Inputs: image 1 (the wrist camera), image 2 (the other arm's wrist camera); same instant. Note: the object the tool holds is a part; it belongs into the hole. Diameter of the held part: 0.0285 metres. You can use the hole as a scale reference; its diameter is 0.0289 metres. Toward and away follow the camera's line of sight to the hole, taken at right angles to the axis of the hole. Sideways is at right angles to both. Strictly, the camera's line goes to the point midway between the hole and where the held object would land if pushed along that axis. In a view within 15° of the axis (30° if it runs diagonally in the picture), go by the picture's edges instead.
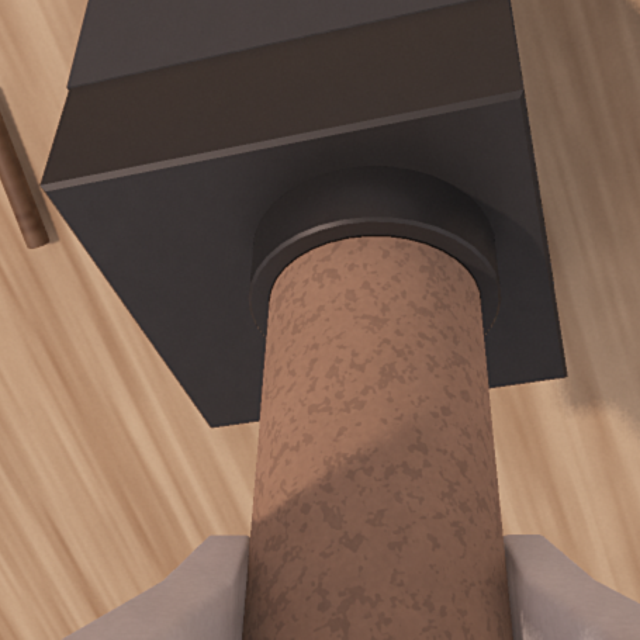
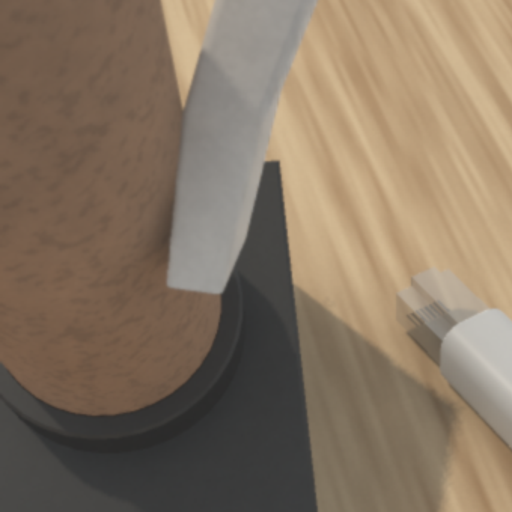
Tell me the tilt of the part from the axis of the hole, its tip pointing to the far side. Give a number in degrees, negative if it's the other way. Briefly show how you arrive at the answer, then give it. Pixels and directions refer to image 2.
Tip at [108, 307]
50 mm back along its center line: [25, 137]
If it were straight, that would be at [27, 139]
The difference has a component of 2.1 px to the far side
At about 9.98 px/mm, that's 2.1 / 9.98 = 0.2 mm
Its back end leans asin(0.2 / 50) = 0° that way
Answer: 0
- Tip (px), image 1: [375, 309]
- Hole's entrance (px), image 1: [374, 307]
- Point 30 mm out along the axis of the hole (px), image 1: [377, 508]
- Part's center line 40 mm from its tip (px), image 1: [377, 592]
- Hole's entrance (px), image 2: [108, 307]
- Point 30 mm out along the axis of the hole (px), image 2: [67, 221]
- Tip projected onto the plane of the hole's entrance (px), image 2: [108, 307]
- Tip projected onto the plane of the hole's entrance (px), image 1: [375, 307]
